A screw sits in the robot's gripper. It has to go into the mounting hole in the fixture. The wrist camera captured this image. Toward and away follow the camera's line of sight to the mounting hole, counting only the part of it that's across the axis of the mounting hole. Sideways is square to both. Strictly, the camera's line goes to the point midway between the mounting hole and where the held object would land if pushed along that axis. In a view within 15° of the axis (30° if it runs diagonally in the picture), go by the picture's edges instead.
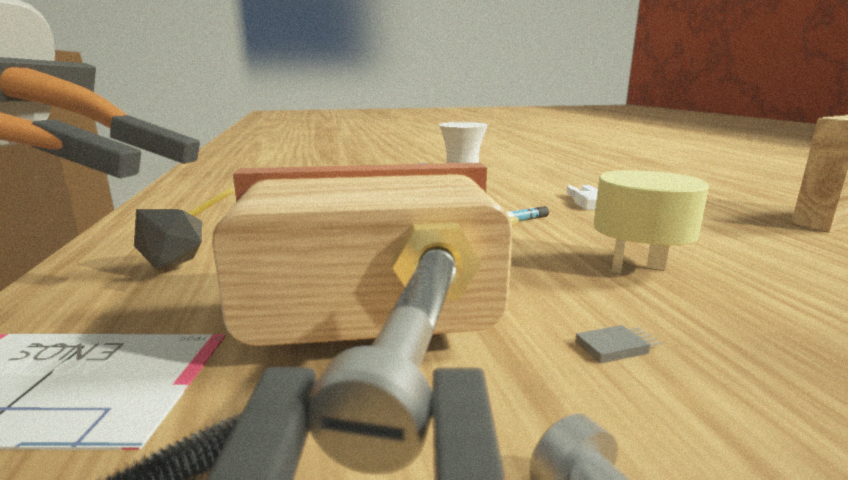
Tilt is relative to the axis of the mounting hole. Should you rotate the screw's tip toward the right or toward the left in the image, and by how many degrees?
Toward the left, 18°
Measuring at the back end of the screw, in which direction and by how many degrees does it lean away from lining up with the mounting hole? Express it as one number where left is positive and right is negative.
+18°
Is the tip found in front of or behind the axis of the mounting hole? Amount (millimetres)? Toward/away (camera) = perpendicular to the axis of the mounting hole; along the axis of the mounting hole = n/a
3.4 mm in front
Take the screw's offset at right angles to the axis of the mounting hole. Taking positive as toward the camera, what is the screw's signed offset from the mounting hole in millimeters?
+3.4 mm
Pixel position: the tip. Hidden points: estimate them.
[437, 266]
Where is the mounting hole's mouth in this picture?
[437, 266]
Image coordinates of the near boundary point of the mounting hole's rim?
[430, 249]
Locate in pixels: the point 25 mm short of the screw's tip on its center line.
[418, 308]
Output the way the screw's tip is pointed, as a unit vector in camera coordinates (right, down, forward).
[0.20, -0.33, 0.92]
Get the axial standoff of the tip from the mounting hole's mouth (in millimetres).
7.8
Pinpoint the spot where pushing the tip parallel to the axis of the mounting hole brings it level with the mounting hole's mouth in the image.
[433, 255]
